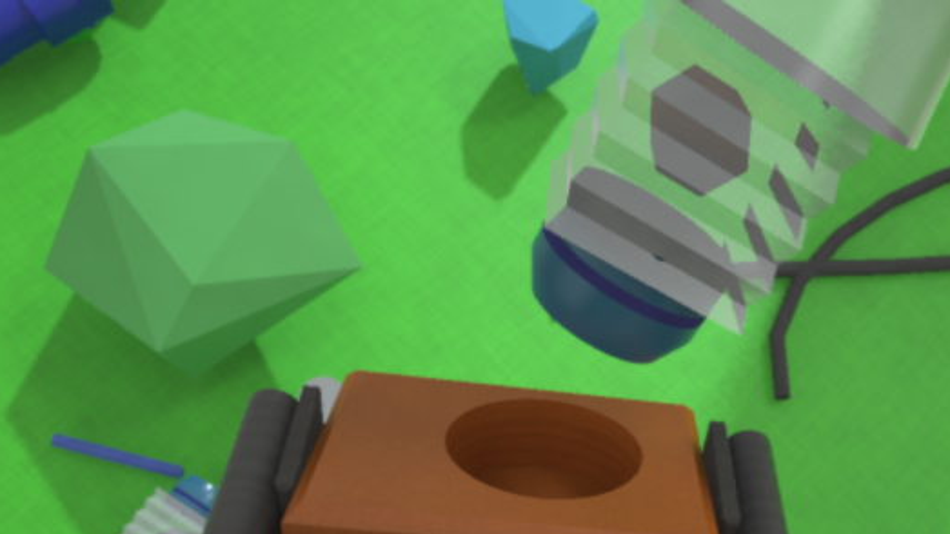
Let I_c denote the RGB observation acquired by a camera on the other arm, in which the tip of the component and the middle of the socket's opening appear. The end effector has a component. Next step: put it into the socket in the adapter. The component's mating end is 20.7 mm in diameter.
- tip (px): [596, 318]
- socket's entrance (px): [545, 445]
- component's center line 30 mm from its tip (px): [744, 77]
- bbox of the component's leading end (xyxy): [531, 273, 658, 363]
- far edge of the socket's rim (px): [551, 400]
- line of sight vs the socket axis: 60.2°
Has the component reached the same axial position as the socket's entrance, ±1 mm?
no
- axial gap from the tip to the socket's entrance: 14.0 mm
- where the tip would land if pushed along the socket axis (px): [582, 425]
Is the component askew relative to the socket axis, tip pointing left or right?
left
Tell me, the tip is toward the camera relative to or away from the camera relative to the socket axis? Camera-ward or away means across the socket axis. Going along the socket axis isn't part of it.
away
